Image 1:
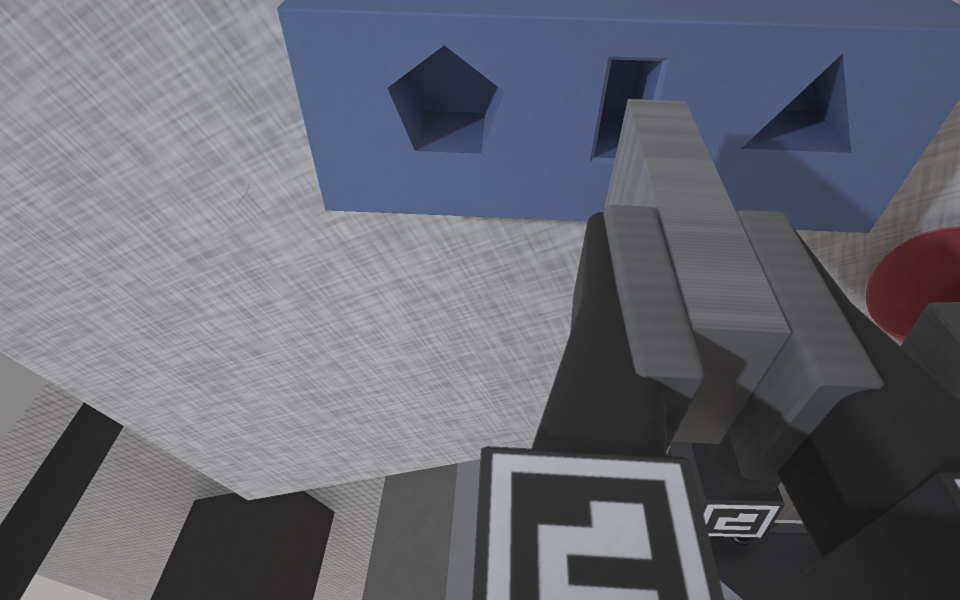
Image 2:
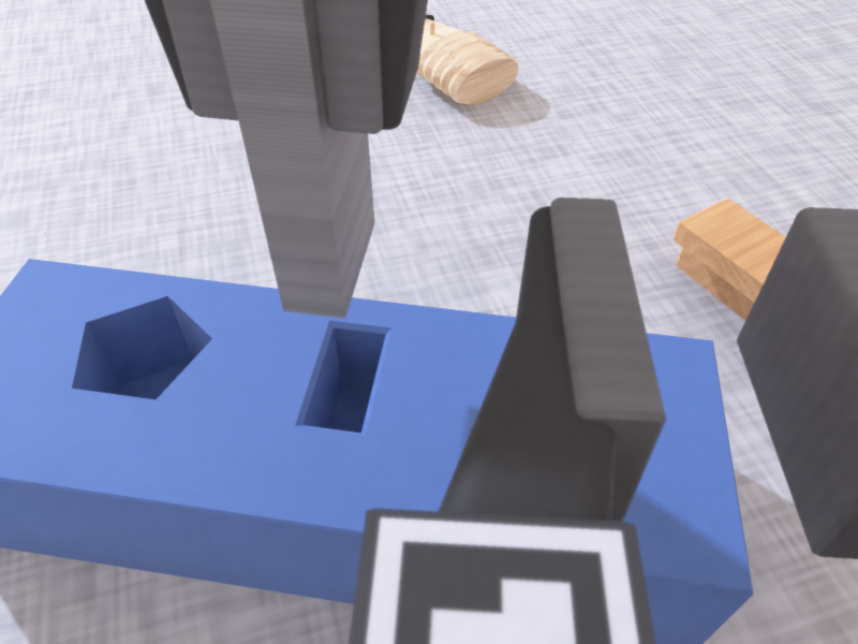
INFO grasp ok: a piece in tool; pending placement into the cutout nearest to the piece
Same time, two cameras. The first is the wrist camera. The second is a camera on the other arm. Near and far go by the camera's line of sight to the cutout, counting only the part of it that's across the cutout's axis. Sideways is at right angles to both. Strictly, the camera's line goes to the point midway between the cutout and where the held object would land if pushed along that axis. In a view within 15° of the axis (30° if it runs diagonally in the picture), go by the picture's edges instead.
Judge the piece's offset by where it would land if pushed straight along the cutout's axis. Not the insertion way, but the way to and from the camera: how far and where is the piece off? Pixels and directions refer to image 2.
3.8 mm too far from the camera

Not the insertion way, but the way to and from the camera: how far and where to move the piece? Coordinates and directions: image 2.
3.8 mm closer to the camera
